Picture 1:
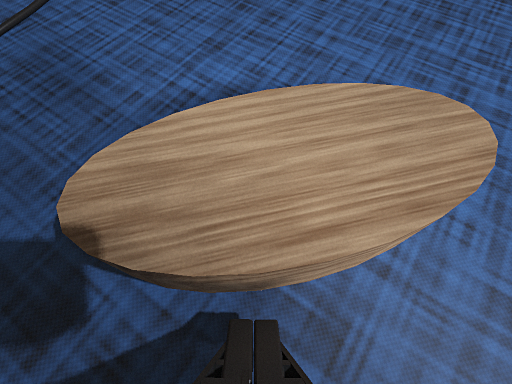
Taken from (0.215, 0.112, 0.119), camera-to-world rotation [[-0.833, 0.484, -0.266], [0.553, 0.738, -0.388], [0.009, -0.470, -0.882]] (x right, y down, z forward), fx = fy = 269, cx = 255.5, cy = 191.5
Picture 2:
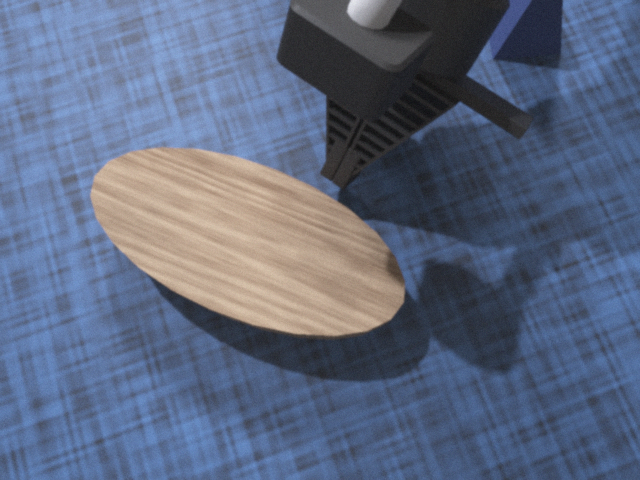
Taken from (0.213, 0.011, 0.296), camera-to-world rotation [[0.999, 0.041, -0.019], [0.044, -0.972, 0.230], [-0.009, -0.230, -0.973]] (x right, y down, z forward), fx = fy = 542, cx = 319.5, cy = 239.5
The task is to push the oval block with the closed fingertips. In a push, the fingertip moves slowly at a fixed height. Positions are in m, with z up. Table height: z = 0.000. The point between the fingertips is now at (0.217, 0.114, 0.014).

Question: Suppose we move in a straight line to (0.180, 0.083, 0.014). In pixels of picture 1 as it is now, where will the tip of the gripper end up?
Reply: (285, 218)

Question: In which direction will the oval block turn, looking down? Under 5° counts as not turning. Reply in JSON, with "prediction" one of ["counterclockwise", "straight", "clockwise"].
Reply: {"prediction": "straight"}
